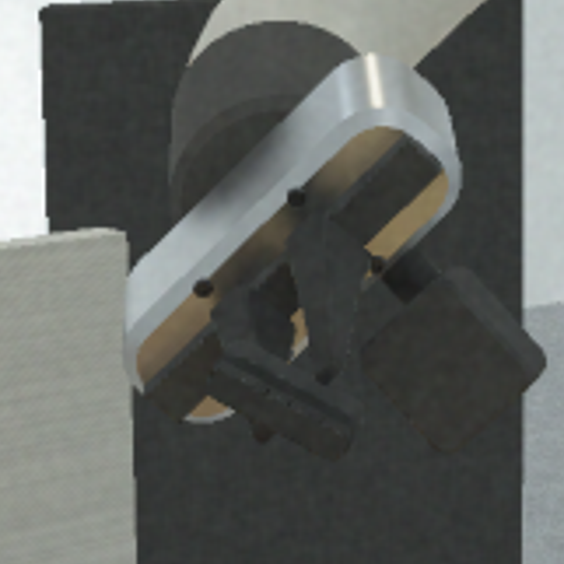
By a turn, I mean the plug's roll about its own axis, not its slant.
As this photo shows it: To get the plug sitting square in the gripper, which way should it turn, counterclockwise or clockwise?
clockwise
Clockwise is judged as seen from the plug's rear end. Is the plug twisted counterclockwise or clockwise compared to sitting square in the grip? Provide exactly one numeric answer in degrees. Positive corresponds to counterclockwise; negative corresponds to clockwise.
-18.2
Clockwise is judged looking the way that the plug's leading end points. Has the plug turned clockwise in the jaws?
yes
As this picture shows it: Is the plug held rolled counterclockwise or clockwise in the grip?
counterclockwise
